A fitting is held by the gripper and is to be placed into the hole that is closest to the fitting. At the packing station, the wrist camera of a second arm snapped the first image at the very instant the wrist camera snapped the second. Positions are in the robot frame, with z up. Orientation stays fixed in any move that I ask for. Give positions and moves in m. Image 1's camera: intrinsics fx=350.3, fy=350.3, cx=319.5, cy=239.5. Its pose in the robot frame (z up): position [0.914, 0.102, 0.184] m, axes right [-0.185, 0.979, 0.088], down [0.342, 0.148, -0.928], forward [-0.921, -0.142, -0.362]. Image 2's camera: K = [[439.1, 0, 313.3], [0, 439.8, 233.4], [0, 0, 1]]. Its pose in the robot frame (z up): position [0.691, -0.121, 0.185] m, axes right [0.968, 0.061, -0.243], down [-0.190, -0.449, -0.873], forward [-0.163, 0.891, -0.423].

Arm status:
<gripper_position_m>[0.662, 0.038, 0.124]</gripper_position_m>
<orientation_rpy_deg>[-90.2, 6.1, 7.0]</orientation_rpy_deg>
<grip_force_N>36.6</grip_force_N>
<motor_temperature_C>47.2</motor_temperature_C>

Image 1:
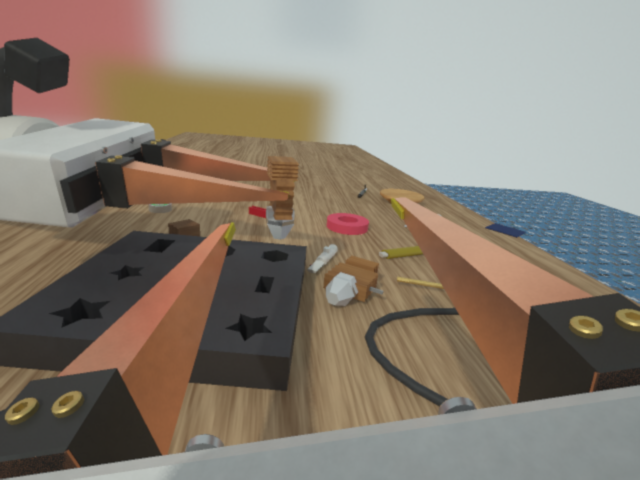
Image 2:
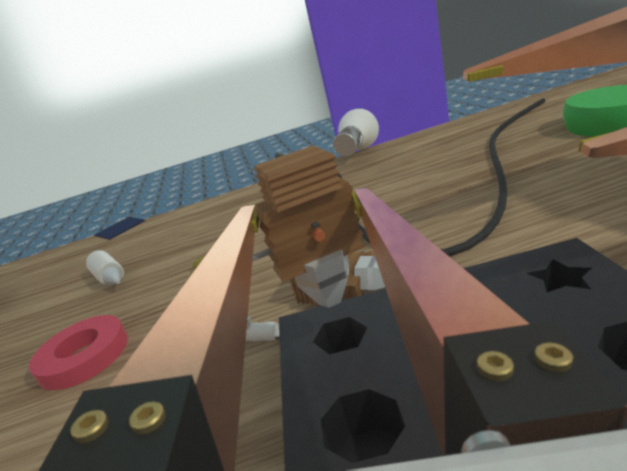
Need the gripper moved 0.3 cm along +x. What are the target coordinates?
[0.665, 0.038, 0.124]
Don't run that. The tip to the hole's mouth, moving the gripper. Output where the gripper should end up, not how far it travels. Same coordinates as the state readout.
[0.662, 0.036, 0.107]
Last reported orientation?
[-90.2, 6.1, 7.0]
